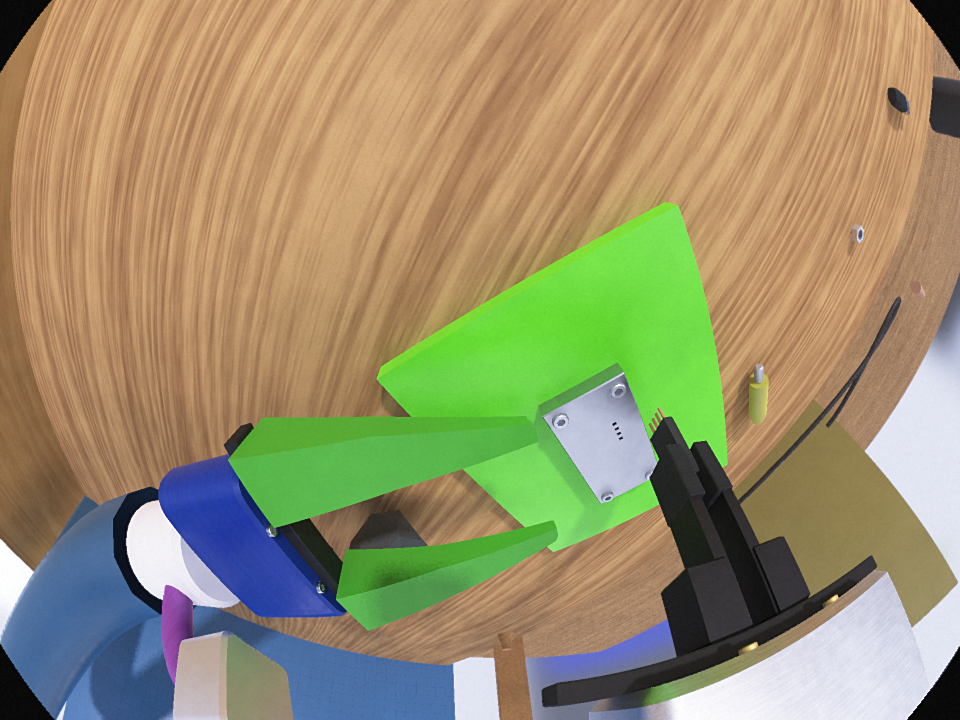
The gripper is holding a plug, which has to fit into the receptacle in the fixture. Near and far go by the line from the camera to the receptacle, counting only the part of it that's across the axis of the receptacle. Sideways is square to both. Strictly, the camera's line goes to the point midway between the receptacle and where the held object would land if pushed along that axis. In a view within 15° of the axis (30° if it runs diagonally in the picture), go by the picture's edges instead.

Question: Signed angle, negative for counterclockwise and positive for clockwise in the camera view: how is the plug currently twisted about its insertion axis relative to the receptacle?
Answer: 32°
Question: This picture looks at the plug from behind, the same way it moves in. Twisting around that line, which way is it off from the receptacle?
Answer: Clockwise.
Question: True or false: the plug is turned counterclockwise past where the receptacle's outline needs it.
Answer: False
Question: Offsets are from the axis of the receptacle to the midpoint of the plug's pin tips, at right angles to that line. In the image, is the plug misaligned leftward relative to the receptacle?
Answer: No
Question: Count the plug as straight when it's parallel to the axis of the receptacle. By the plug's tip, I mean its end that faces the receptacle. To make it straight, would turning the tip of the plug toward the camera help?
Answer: No
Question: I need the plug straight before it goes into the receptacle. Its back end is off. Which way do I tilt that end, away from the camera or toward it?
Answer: Toward the camera.
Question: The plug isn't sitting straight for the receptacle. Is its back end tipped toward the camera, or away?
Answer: Away
